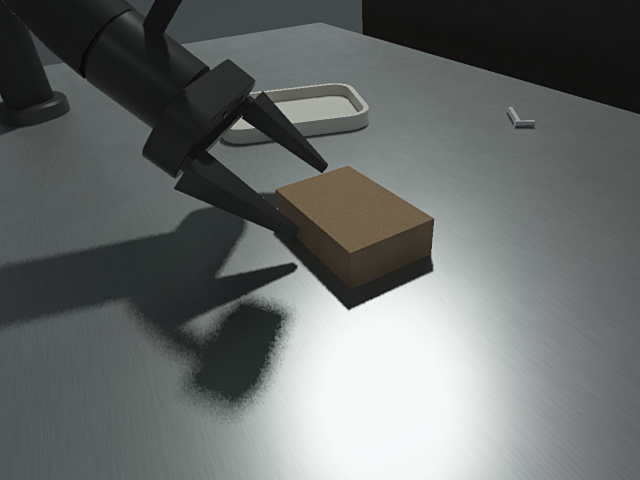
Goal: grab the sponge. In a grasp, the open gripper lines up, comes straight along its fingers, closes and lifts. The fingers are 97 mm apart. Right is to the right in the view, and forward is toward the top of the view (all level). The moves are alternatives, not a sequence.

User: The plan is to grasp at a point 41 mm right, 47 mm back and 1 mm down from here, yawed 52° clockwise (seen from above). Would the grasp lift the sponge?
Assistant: Yes

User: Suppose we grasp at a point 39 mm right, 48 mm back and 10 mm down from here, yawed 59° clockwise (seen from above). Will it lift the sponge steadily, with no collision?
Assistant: Yes.

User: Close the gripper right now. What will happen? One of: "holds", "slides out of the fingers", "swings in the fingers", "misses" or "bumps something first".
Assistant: slides out of the fingers

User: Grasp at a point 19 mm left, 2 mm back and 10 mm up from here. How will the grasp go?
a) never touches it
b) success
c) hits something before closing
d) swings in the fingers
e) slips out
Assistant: e

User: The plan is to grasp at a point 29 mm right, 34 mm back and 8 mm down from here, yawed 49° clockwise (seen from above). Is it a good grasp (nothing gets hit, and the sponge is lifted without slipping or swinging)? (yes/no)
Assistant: yes

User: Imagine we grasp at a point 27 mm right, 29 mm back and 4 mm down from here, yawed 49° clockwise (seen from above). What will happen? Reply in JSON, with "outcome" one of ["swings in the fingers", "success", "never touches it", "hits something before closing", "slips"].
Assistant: {"outcome": "success"}

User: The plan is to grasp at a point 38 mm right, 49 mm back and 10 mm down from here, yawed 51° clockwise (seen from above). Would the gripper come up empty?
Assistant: No.

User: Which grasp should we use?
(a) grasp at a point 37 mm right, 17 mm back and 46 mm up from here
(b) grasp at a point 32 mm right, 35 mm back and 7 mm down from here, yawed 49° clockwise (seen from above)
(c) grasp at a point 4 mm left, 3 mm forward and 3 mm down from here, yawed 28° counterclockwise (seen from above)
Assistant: (b)
